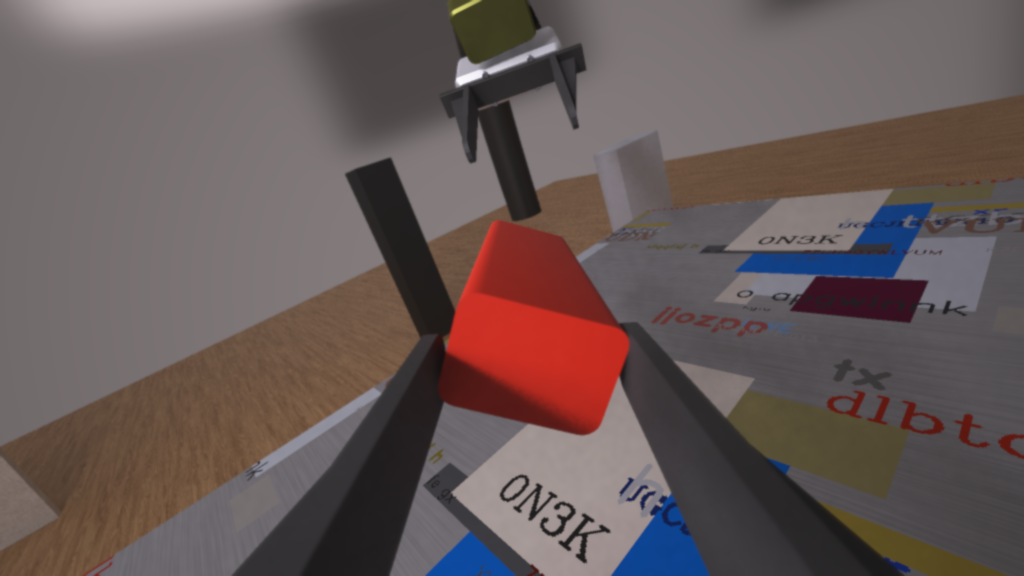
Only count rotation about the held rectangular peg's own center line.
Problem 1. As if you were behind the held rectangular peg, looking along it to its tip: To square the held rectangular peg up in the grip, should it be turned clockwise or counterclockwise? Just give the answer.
Counterclockwise
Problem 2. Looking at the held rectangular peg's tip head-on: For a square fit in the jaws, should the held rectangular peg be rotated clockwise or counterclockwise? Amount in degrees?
19° clockwise
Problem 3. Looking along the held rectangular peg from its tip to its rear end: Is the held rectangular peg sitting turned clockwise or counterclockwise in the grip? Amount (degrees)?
19° counterclockwise
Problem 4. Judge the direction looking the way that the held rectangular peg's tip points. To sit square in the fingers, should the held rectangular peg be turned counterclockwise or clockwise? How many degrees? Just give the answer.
19° counterclockwise
